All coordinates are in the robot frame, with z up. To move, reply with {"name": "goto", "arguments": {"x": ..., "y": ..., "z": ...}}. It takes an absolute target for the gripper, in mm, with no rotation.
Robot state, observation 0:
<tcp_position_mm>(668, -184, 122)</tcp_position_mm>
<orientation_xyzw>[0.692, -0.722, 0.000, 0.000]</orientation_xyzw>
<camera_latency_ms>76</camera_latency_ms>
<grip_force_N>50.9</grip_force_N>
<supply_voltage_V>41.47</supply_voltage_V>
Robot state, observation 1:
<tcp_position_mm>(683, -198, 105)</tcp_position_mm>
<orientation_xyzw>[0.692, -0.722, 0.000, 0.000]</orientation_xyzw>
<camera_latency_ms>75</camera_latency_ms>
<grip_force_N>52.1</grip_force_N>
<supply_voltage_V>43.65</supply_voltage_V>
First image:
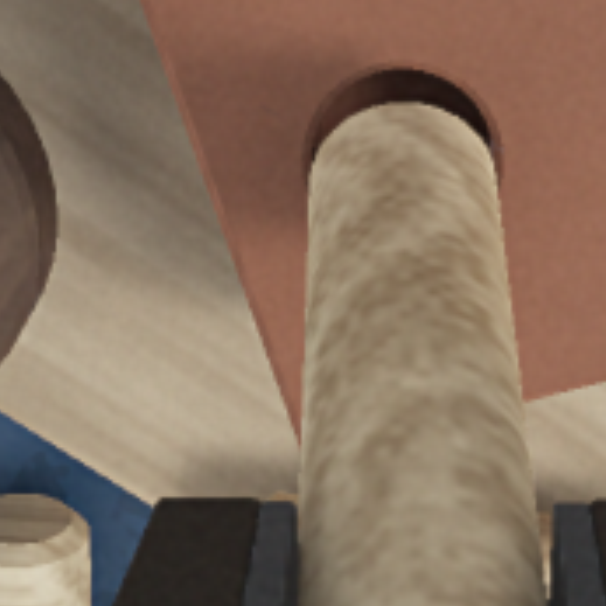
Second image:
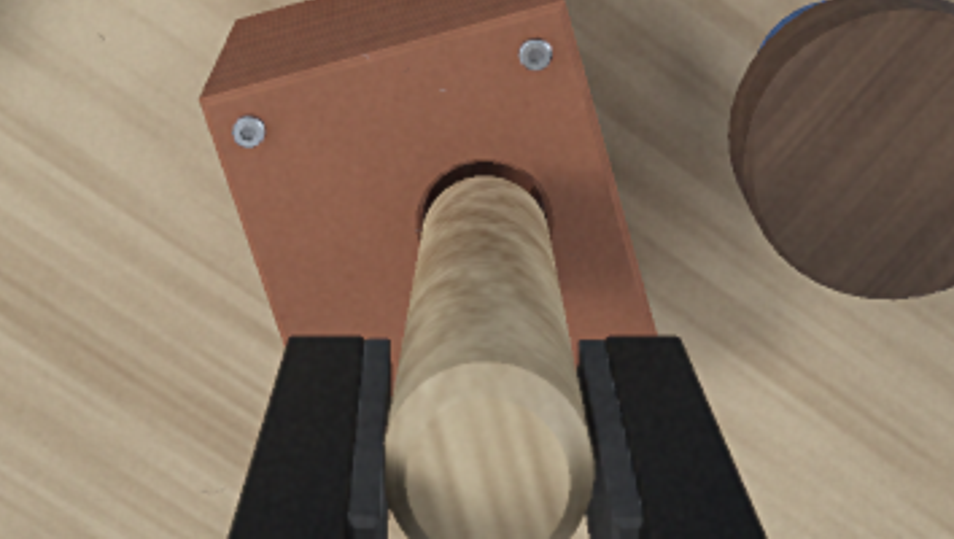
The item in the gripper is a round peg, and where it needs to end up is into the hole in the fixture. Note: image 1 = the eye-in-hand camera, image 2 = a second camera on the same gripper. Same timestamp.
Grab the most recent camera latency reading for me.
75 ms
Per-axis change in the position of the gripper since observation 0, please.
(15, -14, -17)
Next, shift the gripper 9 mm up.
{"name": "goto", "arguments": {"x": 683, "y": -198, "z": 114}}
